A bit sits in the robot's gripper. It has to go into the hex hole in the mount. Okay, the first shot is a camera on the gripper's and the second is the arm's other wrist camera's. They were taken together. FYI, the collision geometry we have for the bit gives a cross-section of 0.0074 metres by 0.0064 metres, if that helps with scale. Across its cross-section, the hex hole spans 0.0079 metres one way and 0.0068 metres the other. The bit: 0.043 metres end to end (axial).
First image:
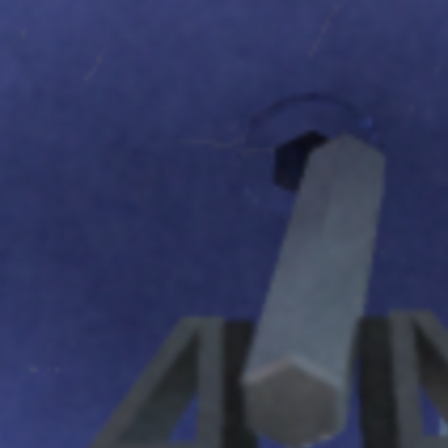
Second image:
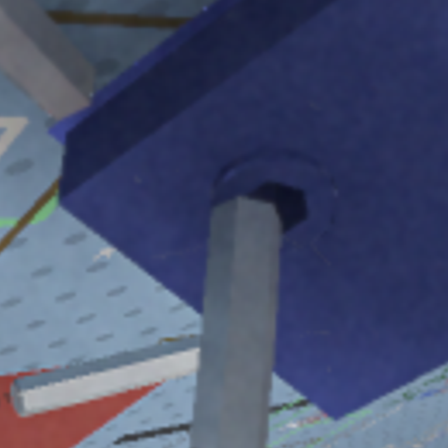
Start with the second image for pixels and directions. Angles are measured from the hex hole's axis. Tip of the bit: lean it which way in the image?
Left
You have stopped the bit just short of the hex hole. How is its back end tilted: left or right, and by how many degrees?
Left, 4.6°
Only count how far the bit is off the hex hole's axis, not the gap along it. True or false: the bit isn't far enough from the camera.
True
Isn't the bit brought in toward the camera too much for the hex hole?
Yes
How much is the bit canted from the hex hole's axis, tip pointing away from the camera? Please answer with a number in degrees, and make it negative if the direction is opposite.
-13.9
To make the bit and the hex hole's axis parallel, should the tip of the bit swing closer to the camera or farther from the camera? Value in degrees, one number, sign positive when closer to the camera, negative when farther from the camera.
-13.9
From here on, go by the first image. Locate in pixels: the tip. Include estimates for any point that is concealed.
(346, 170)
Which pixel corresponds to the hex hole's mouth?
(310, 166)
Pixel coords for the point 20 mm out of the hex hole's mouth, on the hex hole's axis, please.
(318, 300)
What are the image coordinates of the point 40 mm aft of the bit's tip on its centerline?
(299, 383)
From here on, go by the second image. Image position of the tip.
(246, 213)
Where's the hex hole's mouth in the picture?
(274, 208)
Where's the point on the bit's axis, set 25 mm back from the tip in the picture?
(229, 440)
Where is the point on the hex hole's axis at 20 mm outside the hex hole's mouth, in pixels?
(280, 353)
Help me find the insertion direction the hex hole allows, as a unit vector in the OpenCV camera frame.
[0.16, -0.71, 0.69]
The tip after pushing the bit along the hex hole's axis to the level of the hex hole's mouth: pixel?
(246, 197)
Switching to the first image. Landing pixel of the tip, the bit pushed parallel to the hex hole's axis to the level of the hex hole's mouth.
(345, 155)
